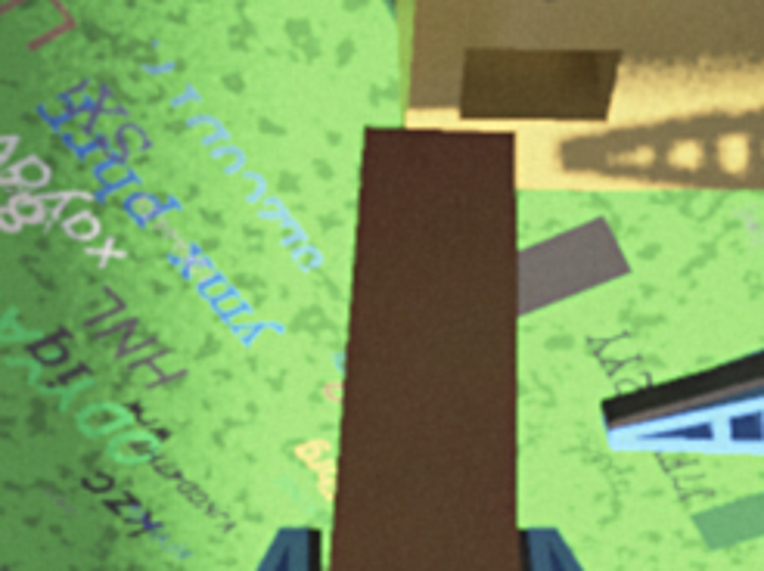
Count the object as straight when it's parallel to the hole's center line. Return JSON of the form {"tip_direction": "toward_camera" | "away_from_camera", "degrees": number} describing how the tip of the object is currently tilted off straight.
{"tip_direction": "toward_camera", "degrees": 4}

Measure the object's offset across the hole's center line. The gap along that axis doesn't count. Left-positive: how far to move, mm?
-13.5 mm

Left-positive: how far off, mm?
13.5 mm

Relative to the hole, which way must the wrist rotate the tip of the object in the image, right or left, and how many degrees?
Left, 4 degrees

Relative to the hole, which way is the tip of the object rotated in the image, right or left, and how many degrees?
Right, 4 degrees
